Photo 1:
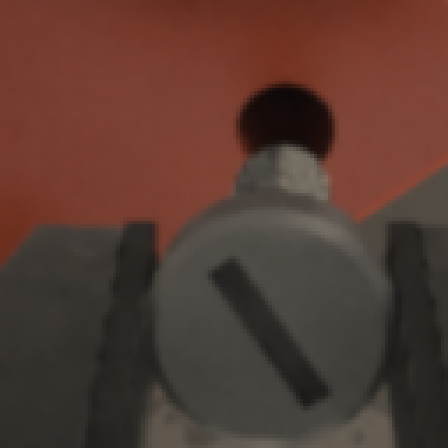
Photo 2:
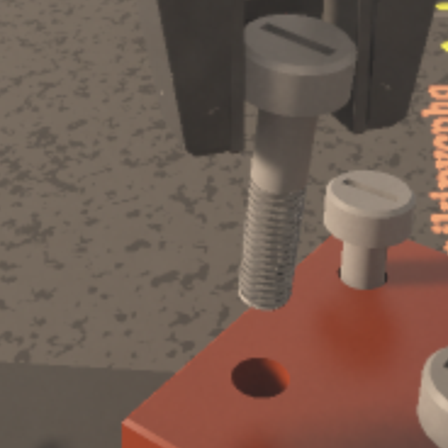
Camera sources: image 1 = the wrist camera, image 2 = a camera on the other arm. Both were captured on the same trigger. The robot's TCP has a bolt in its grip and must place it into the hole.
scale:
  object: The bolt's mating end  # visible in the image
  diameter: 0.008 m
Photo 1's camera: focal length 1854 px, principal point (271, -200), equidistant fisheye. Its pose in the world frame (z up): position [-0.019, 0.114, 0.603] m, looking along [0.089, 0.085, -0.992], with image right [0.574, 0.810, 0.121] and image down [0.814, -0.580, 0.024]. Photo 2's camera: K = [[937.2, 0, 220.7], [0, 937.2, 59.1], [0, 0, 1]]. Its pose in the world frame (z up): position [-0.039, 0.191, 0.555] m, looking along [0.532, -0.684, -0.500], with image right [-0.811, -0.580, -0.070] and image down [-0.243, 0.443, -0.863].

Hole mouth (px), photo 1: (285, 130)
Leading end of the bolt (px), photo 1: (281, 192)
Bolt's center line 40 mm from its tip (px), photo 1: (270, 324)
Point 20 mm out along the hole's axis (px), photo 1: (285, 203)
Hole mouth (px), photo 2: (260, 377)
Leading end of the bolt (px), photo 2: (264, 292)
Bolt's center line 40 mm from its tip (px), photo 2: (295, 53)
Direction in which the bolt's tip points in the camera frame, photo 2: [-0.08, 0.87, 0.49]
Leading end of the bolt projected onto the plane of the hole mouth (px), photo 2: (260, 373)
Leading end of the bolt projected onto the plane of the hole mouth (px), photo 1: (282, 138)
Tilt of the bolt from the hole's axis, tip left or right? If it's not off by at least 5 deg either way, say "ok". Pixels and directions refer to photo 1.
ok
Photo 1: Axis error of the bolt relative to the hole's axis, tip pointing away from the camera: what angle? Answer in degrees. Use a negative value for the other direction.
7
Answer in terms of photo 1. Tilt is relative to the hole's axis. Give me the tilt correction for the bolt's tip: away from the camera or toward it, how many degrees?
Toward the camera, 7°
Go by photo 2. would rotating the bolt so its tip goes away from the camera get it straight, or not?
no
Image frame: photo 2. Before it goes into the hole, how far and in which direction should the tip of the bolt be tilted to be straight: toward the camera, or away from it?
6° toward the camera
